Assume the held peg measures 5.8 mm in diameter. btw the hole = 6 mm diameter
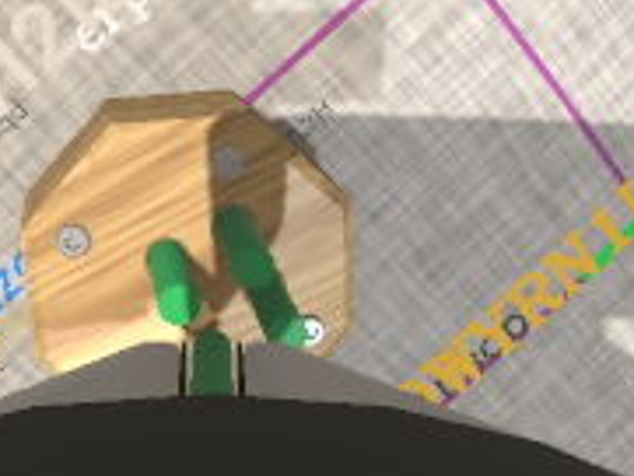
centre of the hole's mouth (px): (199, 320)
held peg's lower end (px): (211, 348)
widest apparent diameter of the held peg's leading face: 40 px
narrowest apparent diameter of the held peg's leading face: 38 px
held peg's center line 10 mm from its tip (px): (211, 370)
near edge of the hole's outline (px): (194, 302)
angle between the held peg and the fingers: 0 deg
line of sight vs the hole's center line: 23 deg
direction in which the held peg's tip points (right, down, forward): [0.00, -0.21, 0.98]
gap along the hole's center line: 9.6 mm
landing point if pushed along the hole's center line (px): (204, 323)
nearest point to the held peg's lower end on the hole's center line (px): (207, 345)
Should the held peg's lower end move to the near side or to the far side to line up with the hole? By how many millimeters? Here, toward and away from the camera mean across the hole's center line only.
0.7 mm to the near side
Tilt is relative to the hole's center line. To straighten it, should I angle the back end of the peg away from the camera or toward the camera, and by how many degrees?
Away from the camera, 8 degrees
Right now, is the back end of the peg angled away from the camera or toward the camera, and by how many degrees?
Toward the camera, 8 degrees
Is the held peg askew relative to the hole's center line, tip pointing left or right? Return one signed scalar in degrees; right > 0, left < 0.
5
